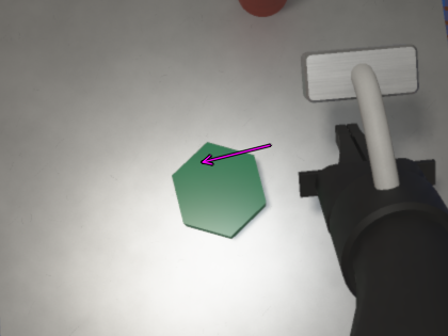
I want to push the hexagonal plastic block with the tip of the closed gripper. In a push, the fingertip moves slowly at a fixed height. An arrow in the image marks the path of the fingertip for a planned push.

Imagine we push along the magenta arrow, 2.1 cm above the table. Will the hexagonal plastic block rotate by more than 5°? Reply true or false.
true
